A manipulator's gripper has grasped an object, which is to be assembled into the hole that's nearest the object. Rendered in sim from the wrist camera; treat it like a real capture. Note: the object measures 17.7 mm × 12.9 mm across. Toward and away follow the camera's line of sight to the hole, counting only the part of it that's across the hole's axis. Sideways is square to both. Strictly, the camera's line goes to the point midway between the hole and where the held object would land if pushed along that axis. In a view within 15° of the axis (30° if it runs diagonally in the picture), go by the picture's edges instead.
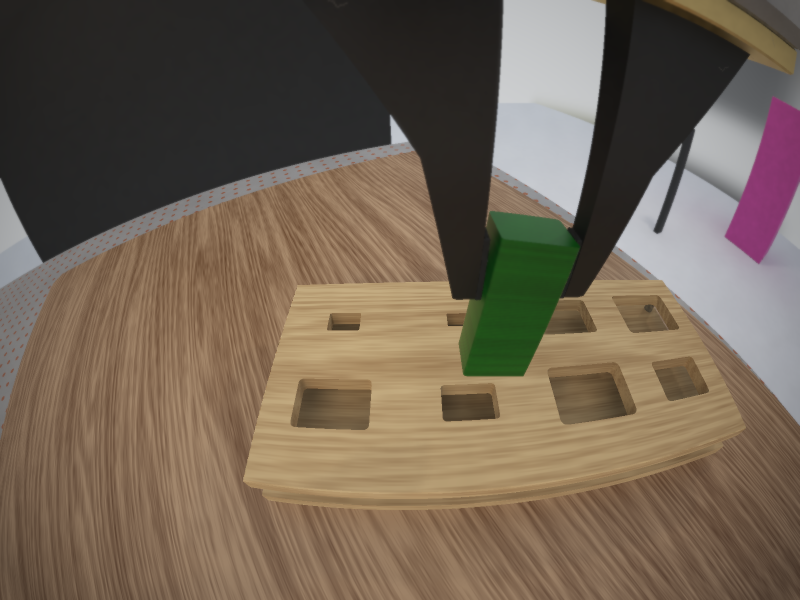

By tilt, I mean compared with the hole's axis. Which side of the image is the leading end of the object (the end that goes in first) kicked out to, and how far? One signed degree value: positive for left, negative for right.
4°
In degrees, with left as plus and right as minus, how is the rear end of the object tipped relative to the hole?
-4°
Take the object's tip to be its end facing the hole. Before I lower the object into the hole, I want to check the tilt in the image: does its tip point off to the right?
No
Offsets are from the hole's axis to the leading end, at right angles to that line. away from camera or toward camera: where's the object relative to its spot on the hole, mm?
away from camera, 2.8 mm
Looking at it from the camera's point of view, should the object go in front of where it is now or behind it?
front
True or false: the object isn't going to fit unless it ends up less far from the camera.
True
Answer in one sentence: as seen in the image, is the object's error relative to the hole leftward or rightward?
Its error is rightward.
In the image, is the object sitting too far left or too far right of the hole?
Right
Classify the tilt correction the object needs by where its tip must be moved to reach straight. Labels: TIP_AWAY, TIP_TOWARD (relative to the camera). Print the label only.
TIP_AWAY
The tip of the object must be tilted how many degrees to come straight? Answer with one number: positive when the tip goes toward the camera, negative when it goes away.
-5°
